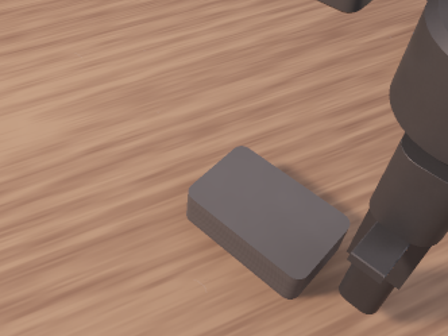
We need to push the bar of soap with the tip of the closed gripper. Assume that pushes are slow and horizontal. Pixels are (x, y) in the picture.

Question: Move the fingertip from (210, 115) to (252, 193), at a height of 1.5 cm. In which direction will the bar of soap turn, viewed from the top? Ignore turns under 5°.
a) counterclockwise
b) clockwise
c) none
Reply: c
